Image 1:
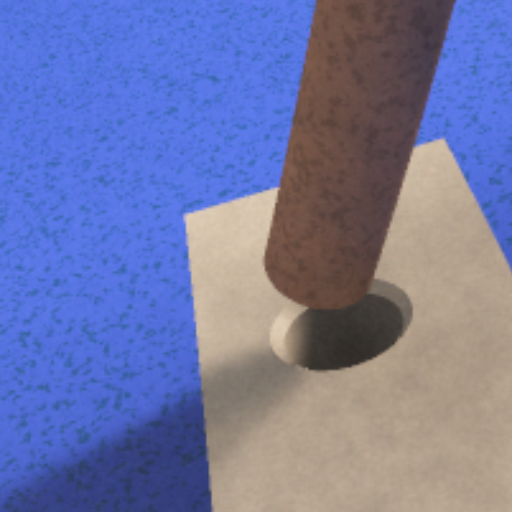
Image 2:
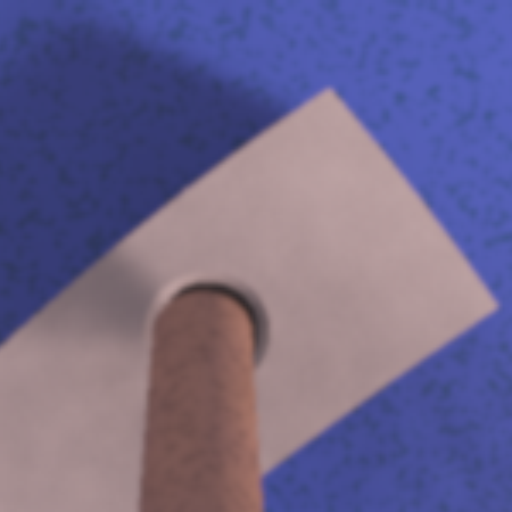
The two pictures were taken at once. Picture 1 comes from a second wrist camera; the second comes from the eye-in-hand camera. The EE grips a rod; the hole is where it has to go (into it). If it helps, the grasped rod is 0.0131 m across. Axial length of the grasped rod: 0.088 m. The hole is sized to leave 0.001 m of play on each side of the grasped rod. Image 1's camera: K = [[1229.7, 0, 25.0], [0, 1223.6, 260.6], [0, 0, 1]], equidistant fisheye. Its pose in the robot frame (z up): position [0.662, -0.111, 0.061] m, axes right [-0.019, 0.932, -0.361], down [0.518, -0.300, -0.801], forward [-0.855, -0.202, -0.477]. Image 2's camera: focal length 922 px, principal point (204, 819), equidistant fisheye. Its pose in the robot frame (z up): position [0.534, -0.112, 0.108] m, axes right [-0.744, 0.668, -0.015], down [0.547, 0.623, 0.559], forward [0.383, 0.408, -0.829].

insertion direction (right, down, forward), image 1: [0.36, 0.80, 0.48]
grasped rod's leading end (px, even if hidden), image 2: (201, 331)
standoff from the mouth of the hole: 8 mm

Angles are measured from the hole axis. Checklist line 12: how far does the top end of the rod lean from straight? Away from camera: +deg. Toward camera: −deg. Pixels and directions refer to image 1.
-18°

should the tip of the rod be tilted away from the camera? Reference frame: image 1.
no
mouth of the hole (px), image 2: (207, 331)
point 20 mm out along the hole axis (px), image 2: (205, 342)

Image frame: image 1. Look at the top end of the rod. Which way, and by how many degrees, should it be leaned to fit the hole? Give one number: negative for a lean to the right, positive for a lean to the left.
+21°

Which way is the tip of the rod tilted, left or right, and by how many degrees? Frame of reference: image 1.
Left, 21 degrees
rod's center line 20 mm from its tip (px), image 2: (201, 416)
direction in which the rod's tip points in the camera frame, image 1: [0.00, 0.66, 0.75]
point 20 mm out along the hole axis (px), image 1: (300, 184)
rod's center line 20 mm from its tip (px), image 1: (350, 145)
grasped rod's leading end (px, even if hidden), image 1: (317, 270)
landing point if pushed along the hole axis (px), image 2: (202, 327)
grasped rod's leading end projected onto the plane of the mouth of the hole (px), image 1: (333, 324)
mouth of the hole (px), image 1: (340, 322)
